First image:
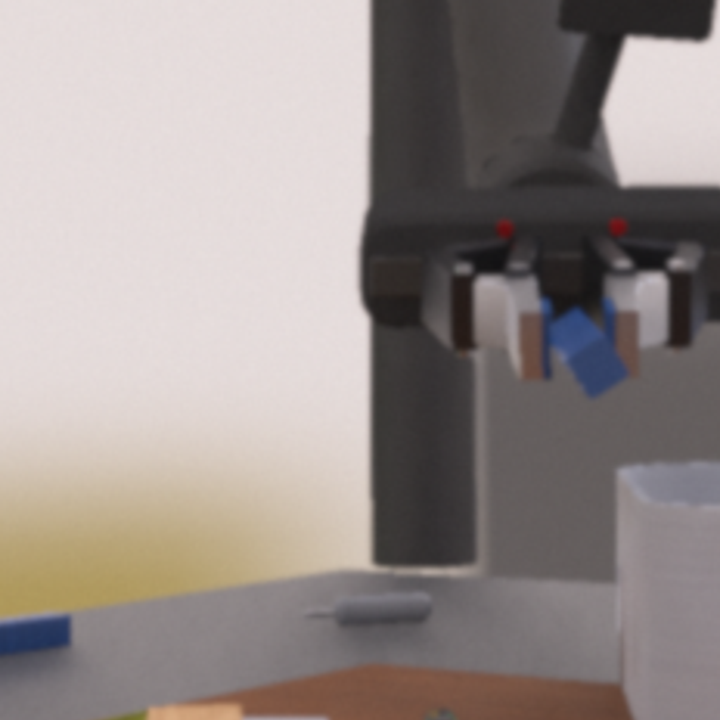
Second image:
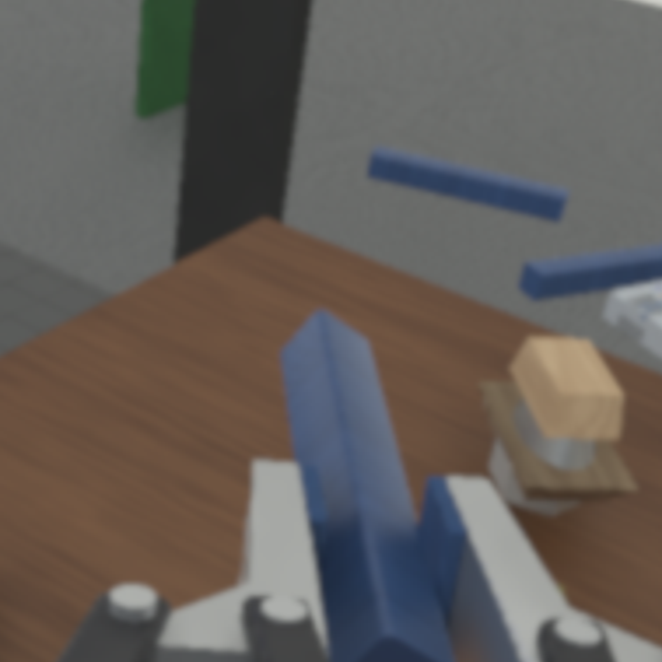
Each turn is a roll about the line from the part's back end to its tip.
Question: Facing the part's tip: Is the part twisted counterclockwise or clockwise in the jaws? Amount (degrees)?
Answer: 32° counterclockwise

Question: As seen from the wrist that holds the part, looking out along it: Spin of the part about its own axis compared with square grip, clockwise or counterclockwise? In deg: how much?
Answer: 32° clockwise

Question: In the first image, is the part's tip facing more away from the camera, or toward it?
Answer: Toward

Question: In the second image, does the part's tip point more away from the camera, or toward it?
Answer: Away
